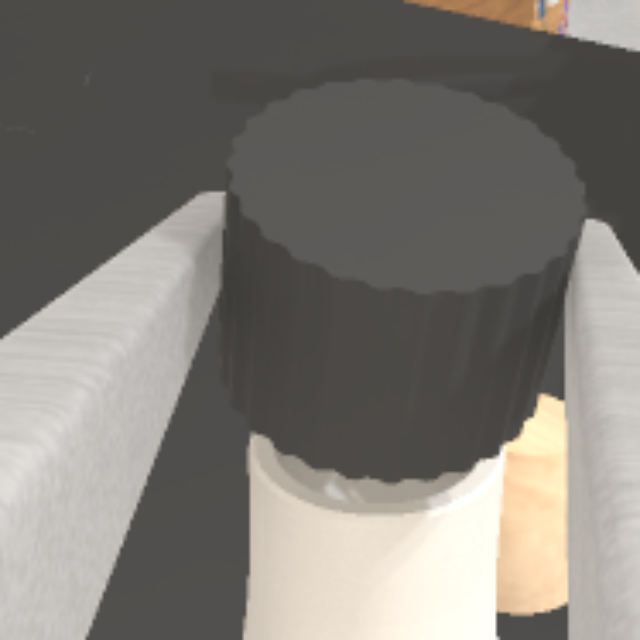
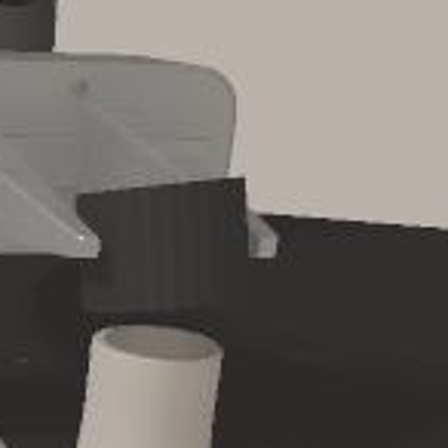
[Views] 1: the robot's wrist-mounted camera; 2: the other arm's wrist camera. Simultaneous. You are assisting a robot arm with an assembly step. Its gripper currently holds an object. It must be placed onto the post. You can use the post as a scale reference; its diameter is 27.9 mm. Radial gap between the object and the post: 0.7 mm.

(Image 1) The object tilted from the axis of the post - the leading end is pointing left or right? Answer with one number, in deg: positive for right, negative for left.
-5

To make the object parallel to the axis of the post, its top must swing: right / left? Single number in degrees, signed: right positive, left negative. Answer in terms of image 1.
-5

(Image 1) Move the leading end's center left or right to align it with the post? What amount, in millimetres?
left, 0.1 mm

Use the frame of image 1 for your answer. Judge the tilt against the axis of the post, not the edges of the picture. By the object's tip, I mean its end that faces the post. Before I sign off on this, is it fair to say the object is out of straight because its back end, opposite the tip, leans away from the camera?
No

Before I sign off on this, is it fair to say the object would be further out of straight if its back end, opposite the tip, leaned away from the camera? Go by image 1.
No
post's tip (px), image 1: (378,440)
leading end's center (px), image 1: (382,359)
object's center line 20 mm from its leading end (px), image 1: (405,212)
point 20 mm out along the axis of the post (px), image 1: (384,277)
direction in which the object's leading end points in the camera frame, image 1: [-0.17, 0.79, 0.60]
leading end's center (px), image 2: (165,302)
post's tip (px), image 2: (157,342)
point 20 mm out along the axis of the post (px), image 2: (168,251)
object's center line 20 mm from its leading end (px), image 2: (159,208)
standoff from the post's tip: 9.3 mm
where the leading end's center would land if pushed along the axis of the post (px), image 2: (160,344)
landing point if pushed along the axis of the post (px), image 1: (379,431)

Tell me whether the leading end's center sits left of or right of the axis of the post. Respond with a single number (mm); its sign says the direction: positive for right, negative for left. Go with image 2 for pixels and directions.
0.7

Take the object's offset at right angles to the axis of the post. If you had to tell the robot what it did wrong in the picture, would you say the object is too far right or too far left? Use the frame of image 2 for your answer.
I'd say it's too far right.

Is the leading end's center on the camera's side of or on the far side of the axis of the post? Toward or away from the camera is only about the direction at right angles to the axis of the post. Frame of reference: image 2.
camera's side

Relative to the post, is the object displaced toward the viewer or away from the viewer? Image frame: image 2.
Toward the viewer
